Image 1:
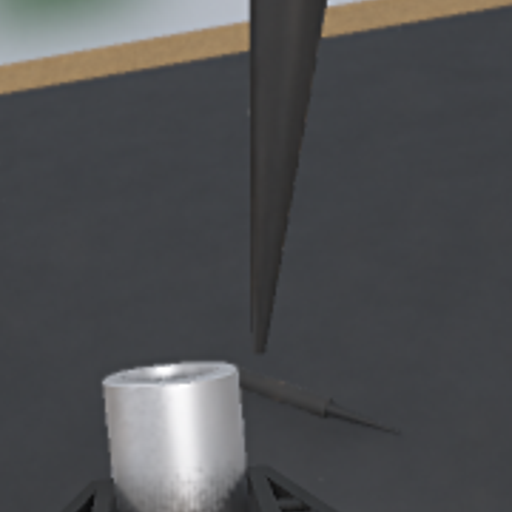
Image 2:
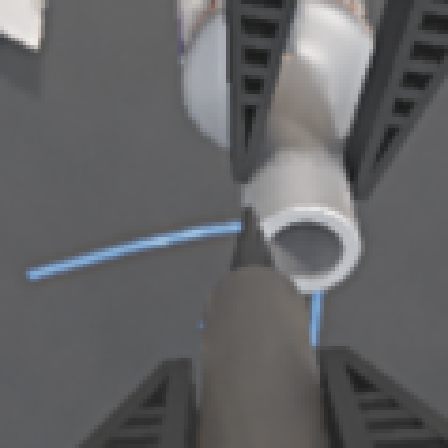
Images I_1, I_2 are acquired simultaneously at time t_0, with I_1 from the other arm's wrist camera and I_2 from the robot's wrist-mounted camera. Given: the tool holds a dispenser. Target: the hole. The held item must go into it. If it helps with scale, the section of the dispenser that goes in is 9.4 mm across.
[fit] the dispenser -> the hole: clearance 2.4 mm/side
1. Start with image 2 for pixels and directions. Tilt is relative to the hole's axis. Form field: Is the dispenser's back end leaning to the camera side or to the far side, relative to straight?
The back end leans 22° to the camera side.
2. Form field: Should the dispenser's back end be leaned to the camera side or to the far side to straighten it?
The back end should be leaned 22° to the far side.
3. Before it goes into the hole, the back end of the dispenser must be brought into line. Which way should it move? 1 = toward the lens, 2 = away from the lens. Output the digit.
2
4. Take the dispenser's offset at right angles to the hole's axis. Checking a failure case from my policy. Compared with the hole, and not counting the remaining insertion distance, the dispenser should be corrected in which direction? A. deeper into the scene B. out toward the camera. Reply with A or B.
A
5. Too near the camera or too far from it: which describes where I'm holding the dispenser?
Too near the camera.
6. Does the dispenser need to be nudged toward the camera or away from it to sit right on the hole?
Away from it
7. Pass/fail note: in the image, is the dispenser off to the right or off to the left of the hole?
Off to the left
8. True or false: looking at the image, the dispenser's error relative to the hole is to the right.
False
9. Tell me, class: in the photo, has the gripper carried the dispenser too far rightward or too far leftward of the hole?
It has carried it too far leftward.
